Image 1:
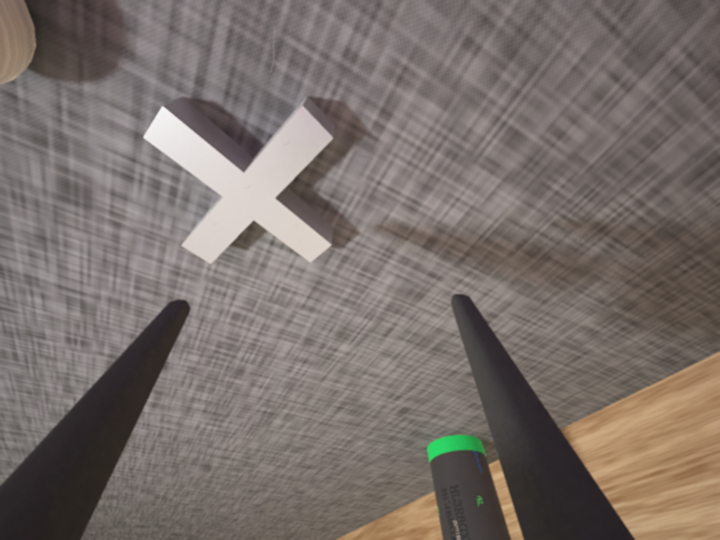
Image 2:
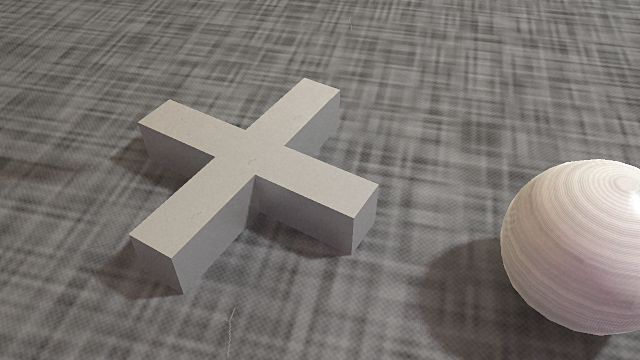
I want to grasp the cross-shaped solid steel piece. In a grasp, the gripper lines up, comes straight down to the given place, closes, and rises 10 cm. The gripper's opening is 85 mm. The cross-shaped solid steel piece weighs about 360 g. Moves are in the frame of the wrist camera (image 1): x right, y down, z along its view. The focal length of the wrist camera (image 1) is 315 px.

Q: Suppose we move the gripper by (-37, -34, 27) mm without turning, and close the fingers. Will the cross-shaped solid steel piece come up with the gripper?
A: No.

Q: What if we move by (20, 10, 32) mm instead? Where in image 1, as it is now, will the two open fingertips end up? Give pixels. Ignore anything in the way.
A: (276, 320) and (475, 316)

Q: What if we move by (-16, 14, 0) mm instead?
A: (139, 349) and (402, 343)

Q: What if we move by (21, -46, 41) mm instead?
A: (283, 193) and (470, 190)
